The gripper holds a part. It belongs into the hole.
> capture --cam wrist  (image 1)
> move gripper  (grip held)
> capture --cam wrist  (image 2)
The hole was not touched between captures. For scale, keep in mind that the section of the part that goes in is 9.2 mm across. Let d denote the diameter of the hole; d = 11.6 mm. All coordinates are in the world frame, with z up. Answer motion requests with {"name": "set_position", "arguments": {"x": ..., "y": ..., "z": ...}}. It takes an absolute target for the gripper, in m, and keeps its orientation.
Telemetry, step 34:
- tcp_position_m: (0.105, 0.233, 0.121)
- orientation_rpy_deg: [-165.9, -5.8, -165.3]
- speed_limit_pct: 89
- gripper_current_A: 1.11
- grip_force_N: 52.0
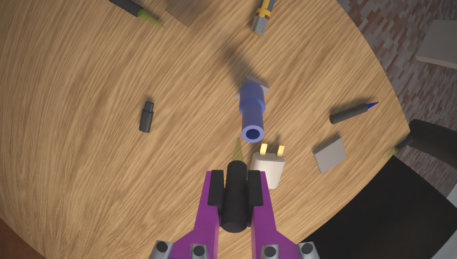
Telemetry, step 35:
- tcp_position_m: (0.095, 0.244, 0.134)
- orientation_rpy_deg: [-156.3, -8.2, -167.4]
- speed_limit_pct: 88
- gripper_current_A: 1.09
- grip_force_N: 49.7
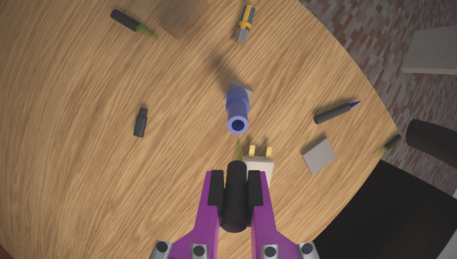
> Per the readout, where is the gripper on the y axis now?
0.244

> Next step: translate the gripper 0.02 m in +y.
{"name": "set_position", "arguments": {"x": 0.095, "y": 0.264, "z": 0.134}}

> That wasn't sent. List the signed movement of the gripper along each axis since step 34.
(-0.010, 0.011, 0.013)
